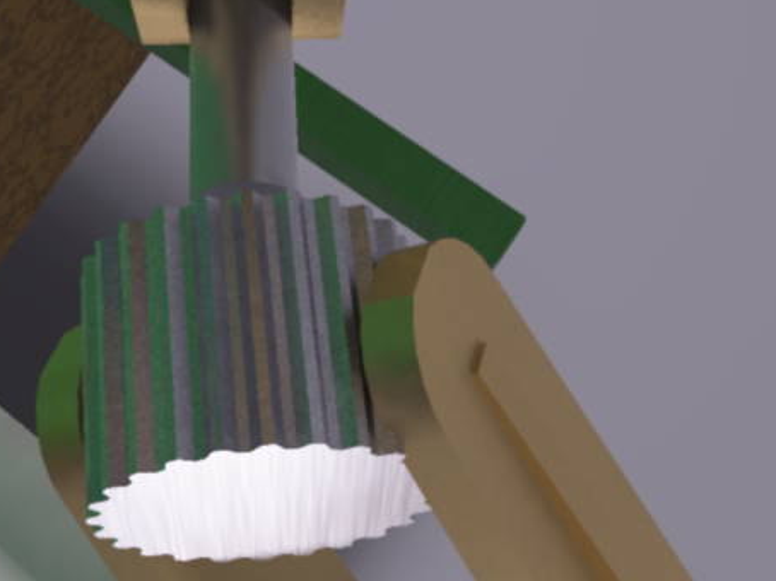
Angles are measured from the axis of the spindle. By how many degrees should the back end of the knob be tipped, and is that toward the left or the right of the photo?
3°, toward the left.
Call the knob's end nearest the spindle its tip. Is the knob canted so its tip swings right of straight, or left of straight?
Left
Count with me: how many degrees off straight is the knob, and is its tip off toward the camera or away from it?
2 degrees, away from the camera.
